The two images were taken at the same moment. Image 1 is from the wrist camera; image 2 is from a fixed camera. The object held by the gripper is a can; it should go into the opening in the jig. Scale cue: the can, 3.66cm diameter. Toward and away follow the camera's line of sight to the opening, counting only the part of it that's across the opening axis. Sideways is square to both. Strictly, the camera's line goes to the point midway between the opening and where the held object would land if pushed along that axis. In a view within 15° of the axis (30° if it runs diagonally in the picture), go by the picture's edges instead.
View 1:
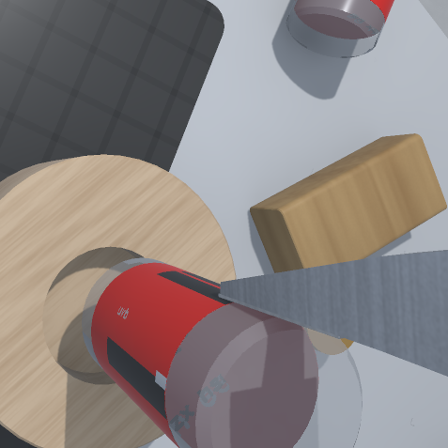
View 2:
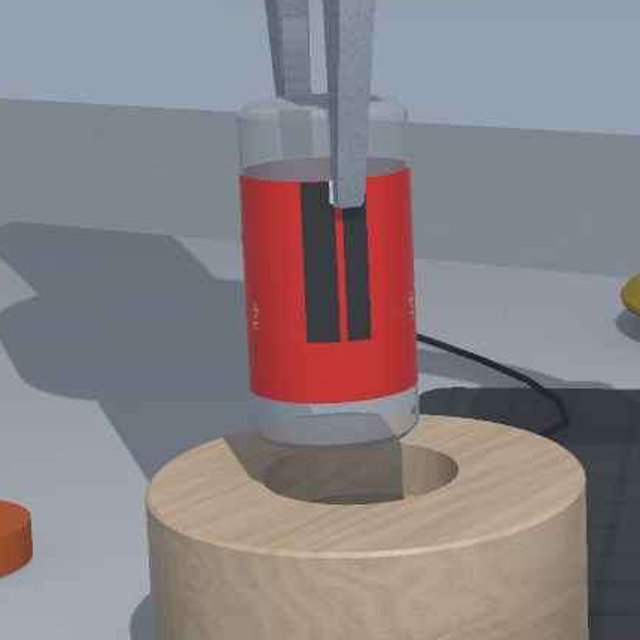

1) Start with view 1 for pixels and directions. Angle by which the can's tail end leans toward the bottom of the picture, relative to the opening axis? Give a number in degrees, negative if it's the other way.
2
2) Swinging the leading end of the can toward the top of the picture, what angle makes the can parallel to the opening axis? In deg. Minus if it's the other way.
-2
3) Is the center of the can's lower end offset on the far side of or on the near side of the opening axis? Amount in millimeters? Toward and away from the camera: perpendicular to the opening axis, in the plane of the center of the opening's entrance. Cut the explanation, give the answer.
Far side, 3.8 mm
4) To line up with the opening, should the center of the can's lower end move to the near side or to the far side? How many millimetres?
Near side, 3.8 mm
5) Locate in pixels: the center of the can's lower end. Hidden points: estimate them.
(137, 316)
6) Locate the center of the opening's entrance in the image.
(108, 315)
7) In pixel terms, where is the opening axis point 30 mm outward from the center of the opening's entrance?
(147, 339)
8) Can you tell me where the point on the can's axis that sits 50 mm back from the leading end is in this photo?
(224, 374)
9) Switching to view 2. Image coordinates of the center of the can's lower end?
(336, 431)
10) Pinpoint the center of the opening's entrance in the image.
(360, 472)
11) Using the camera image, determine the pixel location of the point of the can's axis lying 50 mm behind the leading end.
(326, 205)
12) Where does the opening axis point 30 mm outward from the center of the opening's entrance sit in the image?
(354, 340)
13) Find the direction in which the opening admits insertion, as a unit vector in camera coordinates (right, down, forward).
[0.03, 0.98, 0.19]
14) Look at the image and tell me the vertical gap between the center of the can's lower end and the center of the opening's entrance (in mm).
10.4 mm
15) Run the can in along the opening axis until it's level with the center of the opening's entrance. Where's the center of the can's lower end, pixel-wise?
(338, 476)
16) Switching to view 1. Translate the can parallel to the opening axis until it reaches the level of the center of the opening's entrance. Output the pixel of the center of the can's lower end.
(124, 309)
